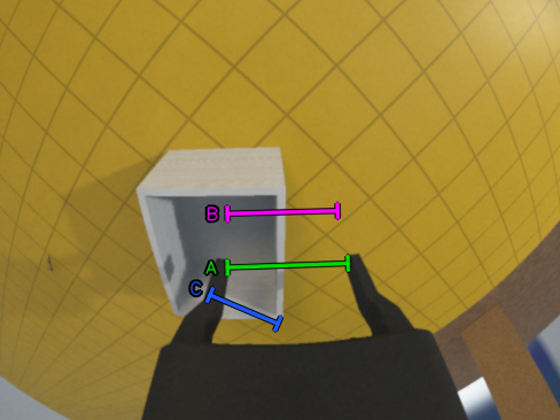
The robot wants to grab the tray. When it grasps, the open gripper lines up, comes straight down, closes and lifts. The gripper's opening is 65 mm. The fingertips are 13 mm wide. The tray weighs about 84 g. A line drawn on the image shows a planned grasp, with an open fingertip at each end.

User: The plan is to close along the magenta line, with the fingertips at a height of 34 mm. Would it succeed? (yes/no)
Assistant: yes
